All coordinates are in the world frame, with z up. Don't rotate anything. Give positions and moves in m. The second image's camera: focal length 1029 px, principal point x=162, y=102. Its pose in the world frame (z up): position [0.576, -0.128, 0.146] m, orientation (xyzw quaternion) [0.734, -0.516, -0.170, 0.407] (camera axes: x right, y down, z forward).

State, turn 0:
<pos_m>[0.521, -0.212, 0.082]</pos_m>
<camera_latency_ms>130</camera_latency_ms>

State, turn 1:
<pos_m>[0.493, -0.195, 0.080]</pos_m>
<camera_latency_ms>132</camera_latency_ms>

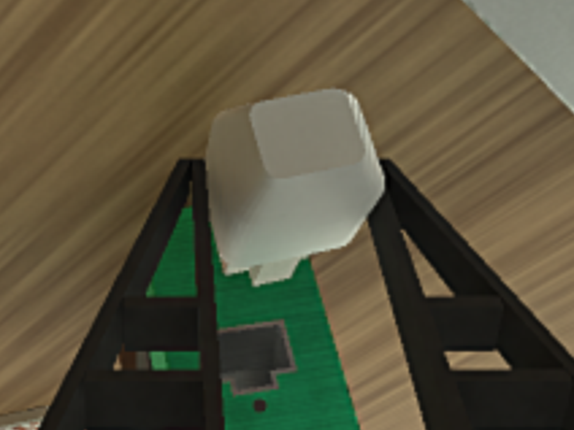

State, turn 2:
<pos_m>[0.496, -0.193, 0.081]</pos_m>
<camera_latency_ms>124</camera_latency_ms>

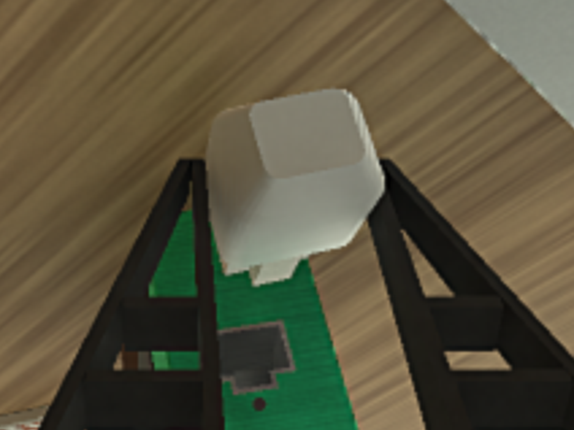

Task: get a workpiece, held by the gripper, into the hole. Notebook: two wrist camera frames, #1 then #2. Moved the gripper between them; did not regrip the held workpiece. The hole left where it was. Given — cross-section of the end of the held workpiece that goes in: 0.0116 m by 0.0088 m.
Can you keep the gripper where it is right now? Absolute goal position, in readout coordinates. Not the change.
[0.496, -0.193, 0.081]
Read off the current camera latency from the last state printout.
124 ms
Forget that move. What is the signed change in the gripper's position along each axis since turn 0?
[-0.025, 0.019, -0.001]
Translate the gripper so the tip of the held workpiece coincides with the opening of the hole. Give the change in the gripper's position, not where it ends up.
[-0.025, -0.011, 0.003]
